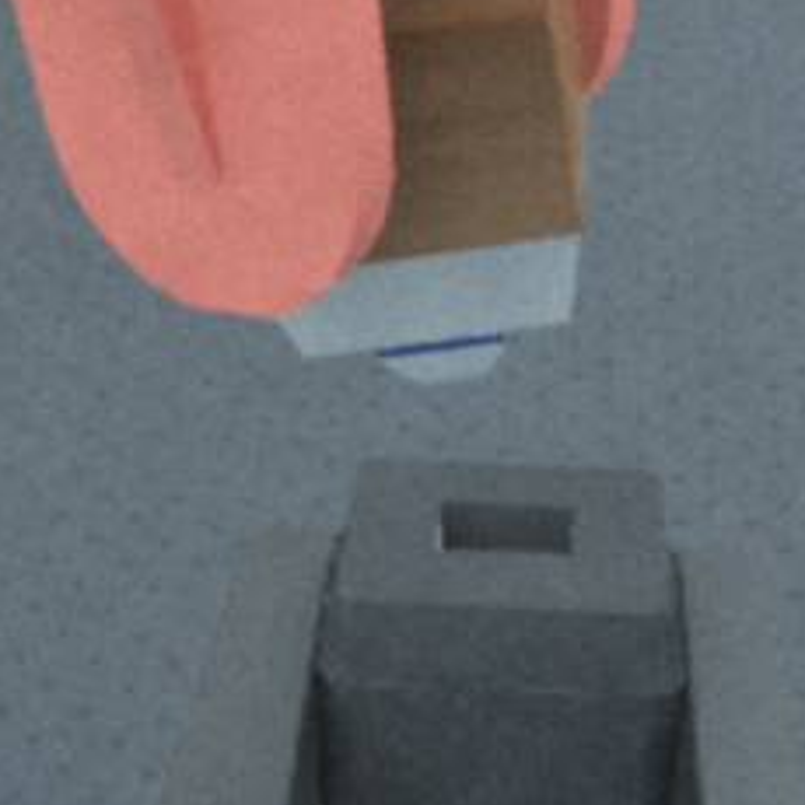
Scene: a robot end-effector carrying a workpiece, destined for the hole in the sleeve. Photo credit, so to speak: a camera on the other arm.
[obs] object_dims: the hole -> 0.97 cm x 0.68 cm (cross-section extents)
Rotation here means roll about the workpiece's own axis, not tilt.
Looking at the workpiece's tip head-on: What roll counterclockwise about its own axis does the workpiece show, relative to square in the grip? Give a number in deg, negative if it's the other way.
-26.7
